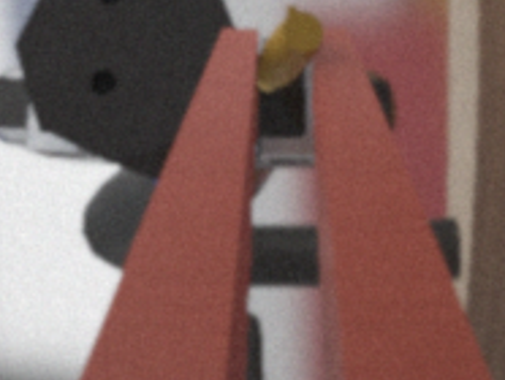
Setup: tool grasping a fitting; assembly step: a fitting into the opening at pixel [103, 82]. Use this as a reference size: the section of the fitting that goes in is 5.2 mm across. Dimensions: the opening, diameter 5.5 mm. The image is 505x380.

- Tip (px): (267, 78)
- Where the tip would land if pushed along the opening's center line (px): (268, 79)
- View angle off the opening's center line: 19°
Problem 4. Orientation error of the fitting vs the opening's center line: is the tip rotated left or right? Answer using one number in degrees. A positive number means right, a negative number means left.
-11
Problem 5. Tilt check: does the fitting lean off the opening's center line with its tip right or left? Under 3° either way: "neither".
Left
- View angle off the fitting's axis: 16°
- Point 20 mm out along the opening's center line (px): (75, 58)
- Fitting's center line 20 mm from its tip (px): (286, 52)
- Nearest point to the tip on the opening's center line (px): (101, 80)
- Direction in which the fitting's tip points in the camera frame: [-0.19, 0.30, 0.94]
